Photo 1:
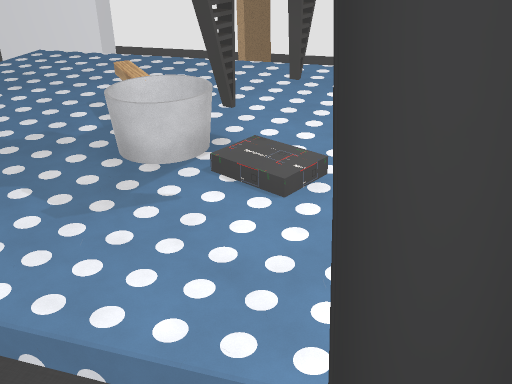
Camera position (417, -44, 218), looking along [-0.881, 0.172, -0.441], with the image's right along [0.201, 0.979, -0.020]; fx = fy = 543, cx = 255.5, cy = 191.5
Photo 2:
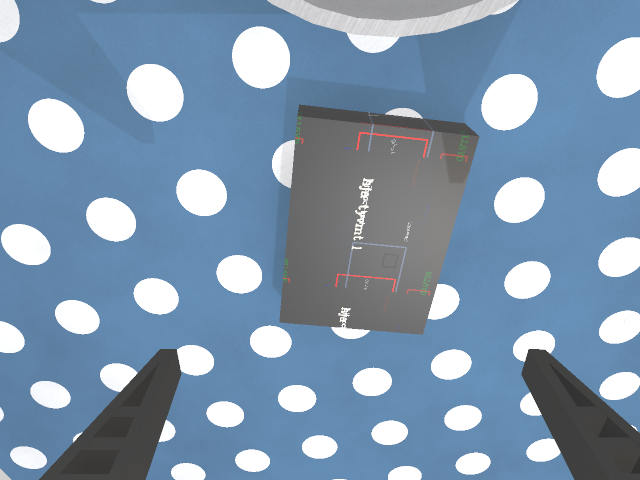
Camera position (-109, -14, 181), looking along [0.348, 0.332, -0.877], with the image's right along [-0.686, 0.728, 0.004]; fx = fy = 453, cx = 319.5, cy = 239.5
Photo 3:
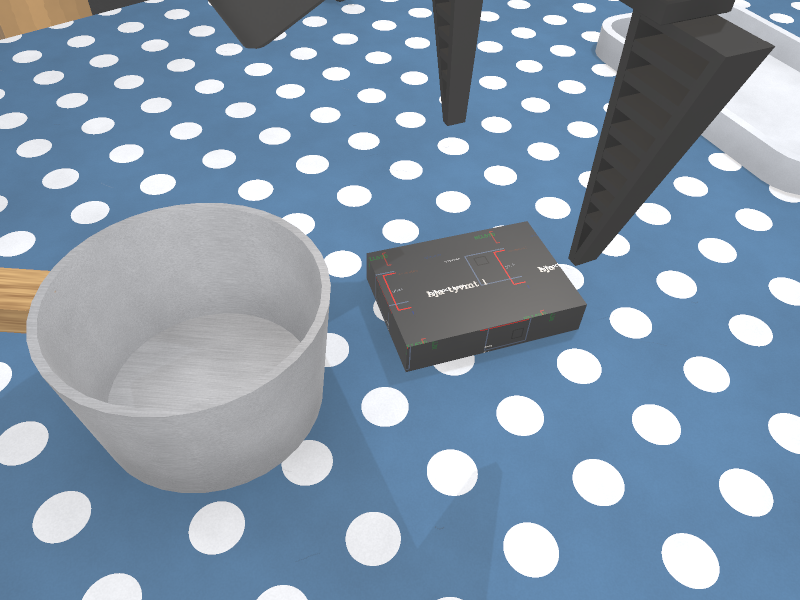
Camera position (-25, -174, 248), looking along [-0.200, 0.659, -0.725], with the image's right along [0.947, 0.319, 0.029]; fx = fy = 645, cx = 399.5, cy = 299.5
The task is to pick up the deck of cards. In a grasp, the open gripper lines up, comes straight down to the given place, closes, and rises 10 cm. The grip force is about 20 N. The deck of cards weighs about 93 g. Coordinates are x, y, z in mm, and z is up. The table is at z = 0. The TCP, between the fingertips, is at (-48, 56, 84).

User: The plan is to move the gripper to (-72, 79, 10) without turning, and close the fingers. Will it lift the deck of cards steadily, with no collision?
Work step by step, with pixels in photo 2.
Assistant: Open fingertips: (301, 233) and (533, 233)
Their height above the table: 10 mm
Way in: a finger hits the deck of cards at (289, 231).
Answer: No.

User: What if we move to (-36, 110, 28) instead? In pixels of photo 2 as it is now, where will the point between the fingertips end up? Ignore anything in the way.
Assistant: (409, 346)

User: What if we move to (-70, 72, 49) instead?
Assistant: (423, 277)

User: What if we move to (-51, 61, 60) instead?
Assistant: (362, 311)
